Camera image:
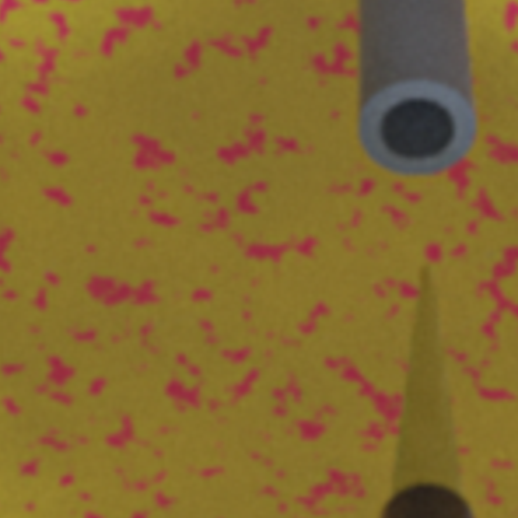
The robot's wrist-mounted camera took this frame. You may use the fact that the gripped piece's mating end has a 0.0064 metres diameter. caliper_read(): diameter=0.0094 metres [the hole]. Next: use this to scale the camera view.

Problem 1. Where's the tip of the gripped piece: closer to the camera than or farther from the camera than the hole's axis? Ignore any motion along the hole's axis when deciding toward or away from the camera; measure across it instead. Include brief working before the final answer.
Tip at (427, 270), hole at (417, 129)
Gap along the axis ≈ 30.0 mm
Pushed straight in, it lands at (419, 108)
Its miss has a component of 20.8 px closer to the camera
Scale that way ≈ 6.68 px/mm
Offset = 20.8 / 6.68 = 3.1 mm
So: Closer
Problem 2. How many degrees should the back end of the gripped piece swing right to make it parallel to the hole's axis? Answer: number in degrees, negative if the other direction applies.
1
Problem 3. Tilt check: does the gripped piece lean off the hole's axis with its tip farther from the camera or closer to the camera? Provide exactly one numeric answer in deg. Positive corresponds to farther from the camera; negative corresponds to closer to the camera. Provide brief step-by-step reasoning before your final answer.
If it were straight, the gripped piece would be seen about 41° from end-on
It's seen about 23° from end-on
Its back end leans 41 - 23 = 18° closer to the camera, so its tip points farther from the camera
So: 18
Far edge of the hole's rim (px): (418, 159)
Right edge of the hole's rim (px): (455, 127)
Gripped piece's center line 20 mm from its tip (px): (427, 351)
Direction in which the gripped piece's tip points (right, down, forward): [0.00, -0.39, 0.92]
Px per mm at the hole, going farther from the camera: 6.6
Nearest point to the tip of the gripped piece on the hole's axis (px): (424, 292)
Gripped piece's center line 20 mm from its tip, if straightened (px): (433, 403)
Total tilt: 18 degrees
